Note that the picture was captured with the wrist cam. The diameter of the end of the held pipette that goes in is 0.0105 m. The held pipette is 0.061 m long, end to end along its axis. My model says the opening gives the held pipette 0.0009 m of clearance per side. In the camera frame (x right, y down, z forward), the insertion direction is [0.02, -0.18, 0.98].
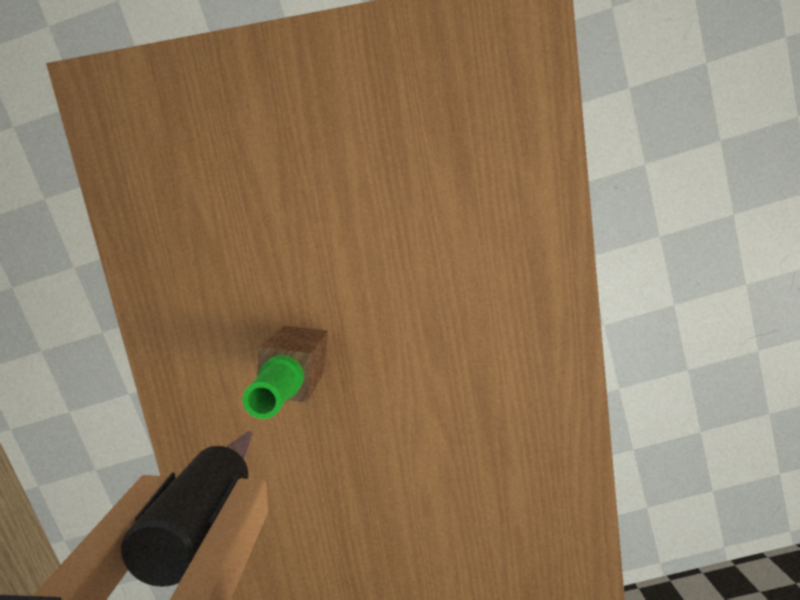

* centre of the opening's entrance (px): [261, 400]
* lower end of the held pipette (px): [249, 433]
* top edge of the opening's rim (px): [261, 387]
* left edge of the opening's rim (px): [247, 400]
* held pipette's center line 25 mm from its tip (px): [220, 471]
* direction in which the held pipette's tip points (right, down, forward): [0.02, -0.18, 0.98]
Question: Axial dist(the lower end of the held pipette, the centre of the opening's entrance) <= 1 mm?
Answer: no
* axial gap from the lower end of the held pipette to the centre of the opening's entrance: 30.1 mm
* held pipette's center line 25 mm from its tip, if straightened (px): [220, 471]
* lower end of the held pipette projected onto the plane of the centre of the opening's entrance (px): [274, 400]
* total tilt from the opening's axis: 0°
